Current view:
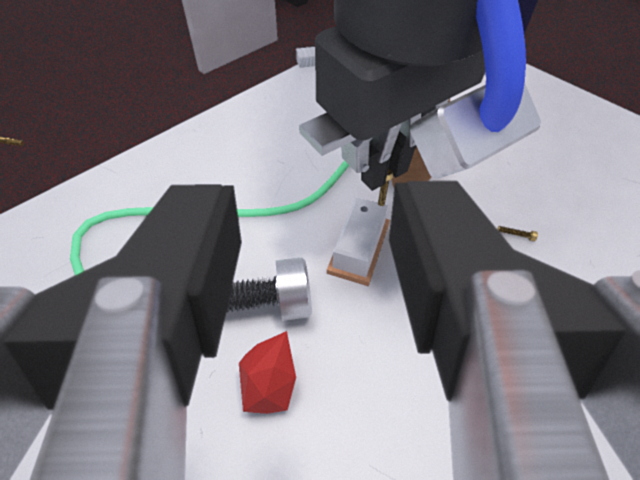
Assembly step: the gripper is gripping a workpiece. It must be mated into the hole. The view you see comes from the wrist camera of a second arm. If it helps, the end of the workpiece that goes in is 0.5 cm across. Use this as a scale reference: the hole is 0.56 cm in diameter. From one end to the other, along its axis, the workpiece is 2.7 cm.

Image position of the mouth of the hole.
[364, 209]

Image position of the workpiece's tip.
[381, 203]

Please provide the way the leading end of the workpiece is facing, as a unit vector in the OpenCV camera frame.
[-0.03, 0.67, 0.74]

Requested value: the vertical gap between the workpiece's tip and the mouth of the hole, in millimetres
13.7

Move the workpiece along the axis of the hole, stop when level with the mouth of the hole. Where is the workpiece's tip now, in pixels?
[378, 217]

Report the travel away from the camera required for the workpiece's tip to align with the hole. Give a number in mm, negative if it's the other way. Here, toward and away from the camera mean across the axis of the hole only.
5.2

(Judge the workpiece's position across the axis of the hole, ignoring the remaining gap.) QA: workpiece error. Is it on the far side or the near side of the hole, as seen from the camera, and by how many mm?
Near side, 5.2 mm

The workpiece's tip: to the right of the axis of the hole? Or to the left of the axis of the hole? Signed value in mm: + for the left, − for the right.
-10.7

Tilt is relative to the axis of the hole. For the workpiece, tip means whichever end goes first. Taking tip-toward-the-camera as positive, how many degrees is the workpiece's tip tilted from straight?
6 degrees
